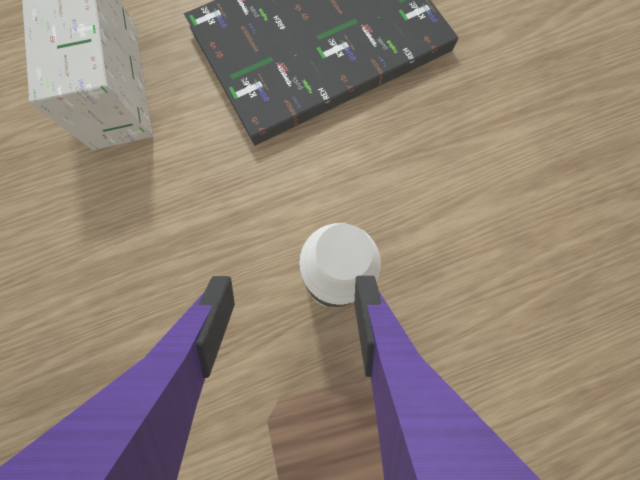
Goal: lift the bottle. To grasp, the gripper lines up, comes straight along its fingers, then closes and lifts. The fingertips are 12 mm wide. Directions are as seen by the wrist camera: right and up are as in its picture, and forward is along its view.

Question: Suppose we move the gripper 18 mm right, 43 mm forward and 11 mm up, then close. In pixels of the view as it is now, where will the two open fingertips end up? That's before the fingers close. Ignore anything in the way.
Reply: (288, 257) and (380, 257)

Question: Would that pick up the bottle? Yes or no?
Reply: Yes
